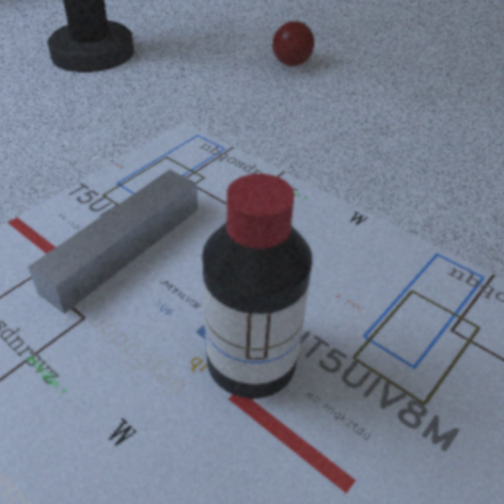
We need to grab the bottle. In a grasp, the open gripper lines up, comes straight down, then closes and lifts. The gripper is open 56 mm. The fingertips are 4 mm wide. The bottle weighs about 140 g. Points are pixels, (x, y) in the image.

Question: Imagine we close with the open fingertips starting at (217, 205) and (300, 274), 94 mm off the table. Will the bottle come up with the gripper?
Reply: Yes.
